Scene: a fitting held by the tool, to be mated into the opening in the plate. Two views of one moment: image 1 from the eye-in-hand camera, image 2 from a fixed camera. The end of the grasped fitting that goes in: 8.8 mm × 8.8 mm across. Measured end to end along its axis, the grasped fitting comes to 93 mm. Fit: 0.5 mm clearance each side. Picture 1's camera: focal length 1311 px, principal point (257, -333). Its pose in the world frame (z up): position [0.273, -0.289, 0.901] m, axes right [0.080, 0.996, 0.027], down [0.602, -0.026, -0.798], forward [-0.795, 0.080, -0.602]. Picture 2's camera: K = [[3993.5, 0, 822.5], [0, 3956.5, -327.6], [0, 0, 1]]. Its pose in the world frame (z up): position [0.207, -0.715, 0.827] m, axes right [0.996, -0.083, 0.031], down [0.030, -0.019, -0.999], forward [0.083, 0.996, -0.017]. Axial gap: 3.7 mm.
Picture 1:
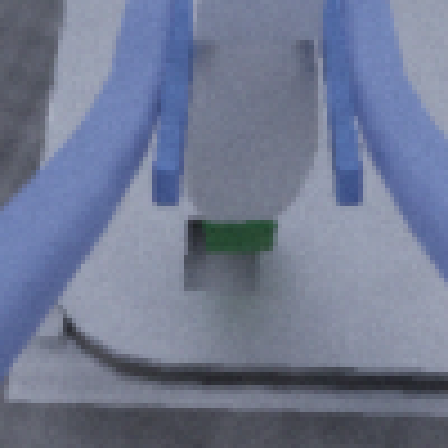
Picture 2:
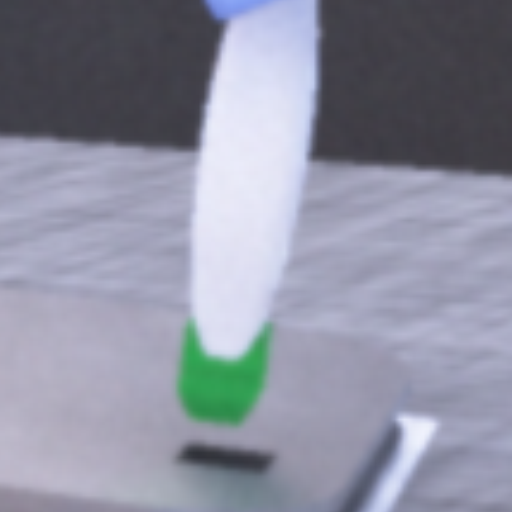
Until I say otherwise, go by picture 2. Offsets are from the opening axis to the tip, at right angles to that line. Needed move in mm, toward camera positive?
2.2 mm
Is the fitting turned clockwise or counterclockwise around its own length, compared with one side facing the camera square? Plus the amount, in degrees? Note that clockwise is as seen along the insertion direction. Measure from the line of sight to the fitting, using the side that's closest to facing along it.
Unclear from this view: somewhere between 15° clockwise and 13° counterclockwise. I'd look again from closer, or from another side.
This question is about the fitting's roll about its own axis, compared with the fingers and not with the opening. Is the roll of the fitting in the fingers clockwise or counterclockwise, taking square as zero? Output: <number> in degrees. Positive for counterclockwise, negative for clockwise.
3
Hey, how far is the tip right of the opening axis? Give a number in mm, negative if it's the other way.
-1.6
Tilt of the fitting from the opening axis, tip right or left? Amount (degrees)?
0°
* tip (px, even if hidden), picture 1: (237, 229)
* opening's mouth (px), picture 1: (221, 254)
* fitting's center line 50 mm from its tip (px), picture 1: (255, 26)
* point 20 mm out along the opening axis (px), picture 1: (222, 185)
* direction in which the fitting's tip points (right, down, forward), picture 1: [-0.05, 0.73, 0.69]
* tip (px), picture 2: (216, 418)
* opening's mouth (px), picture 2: (226, 457)
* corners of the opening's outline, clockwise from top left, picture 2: (189, 441), (278, 454), (264, 473), (172, 461)
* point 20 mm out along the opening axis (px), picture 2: (250, 276)
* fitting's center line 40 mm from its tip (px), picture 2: (269, 56)
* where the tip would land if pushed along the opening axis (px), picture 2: (212, 451)
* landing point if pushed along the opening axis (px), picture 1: (237, 241)
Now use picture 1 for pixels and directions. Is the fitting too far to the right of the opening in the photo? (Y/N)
Y
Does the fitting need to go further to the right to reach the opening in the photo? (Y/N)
N
